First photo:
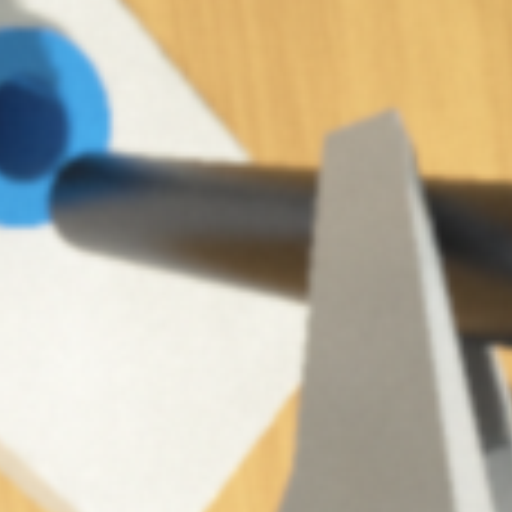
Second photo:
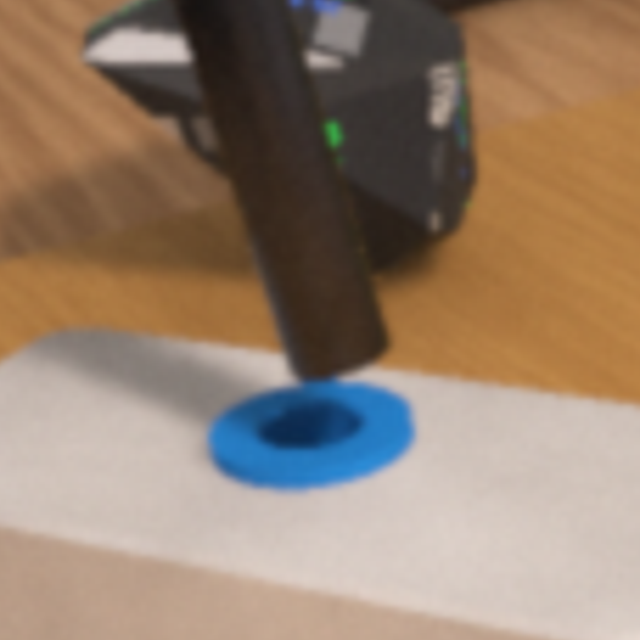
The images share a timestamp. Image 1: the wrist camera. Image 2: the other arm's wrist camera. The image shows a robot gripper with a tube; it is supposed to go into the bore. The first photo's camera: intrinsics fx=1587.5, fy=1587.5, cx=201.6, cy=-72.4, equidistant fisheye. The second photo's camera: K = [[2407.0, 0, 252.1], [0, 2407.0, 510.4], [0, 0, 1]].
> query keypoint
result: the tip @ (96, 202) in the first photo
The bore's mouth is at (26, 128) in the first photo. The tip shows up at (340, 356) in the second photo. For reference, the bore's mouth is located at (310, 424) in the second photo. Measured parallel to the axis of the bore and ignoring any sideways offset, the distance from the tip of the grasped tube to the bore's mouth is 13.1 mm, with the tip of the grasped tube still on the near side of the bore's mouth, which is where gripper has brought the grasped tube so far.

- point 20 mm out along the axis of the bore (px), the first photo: (101, 139)
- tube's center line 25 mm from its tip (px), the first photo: (177, 215)
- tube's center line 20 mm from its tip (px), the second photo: (297, 218)
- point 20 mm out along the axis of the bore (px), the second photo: (292, 289)
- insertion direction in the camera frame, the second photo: [0.13, 0.88, 0.46]
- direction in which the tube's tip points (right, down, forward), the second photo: [0.29, 0.86, 0.43]
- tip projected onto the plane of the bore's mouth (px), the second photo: (350, 445)
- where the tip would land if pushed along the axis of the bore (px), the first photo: (47, 192)
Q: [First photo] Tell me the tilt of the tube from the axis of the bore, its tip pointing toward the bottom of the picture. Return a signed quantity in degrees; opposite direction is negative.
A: 1
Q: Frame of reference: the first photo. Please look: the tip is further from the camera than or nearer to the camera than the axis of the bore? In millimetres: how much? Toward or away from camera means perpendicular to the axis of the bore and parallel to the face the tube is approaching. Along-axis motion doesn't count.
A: further, 5 mm
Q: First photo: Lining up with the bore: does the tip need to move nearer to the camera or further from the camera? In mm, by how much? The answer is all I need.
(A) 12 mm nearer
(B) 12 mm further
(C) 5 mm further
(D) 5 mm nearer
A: D
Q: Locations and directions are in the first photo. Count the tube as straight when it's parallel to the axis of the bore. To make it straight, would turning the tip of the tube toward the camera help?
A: Yes
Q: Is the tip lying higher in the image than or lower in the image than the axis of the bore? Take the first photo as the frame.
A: lower
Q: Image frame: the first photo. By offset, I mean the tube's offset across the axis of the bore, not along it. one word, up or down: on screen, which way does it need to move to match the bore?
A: up
